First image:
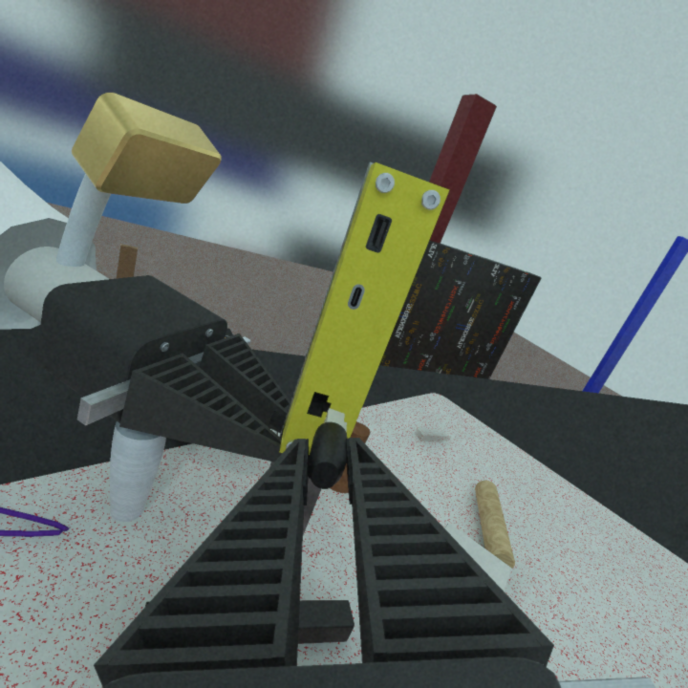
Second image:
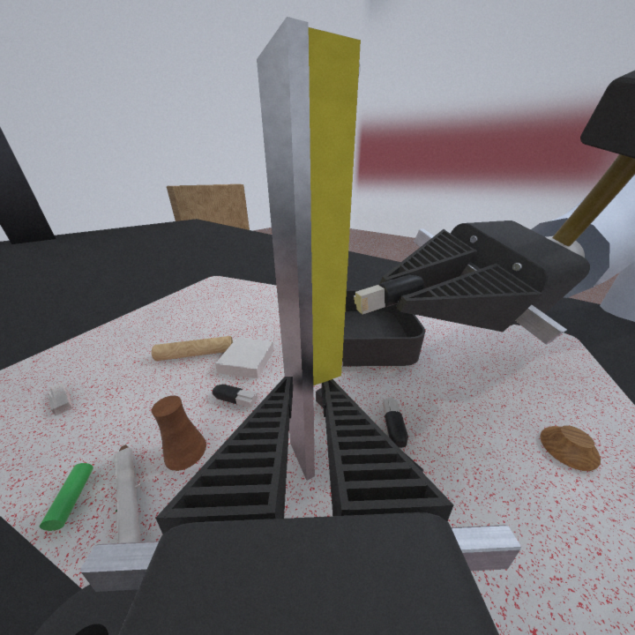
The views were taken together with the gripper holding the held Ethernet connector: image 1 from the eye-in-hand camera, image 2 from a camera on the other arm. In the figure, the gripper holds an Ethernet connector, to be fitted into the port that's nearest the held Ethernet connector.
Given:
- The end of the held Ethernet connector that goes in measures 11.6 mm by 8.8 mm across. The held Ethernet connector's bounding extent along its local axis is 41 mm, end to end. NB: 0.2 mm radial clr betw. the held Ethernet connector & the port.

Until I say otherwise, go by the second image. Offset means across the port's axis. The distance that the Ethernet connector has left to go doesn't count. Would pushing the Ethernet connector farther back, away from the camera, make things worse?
Yes
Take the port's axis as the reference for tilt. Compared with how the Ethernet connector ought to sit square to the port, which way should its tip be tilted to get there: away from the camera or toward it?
Toward it
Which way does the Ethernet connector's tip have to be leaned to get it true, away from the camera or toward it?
Toward
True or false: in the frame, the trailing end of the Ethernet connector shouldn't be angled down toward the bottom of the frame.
False
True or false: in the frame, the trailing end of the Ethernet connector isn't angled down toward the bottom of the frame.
True
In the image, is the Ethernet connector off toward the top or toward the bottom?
Top
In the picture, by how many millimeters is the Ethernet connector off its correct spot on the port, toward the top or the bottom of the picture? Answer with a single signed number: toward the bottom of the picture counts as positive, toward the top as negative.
-6 mm
